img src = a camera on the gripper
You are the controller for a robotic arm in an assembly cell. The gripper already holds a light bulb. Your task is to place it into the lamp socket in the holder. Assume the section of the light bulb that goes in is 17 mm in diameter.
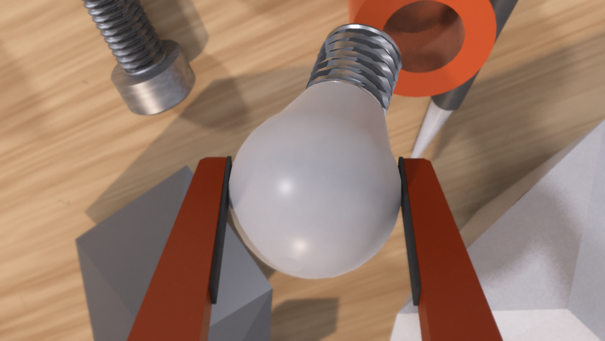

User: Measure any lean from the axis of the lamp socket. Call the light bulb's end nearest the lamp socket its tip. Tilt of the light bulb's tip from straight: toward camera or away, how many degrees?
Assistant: Toward, 10°
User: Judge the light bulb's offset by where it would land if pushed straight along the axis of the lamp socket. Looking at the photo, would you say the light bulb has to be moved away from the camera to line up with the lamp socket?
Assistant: Yes
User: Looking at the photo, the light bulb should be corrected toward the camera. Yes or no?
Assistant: No
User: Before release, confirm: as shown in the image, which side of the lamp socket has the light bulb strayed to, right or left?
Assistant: Left
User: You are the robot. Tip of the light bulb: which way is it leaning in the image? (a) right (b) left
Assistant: a
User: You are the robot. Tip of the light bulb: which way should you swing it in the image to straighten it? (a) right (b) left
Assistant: b
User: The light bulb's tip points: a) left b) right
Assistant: b
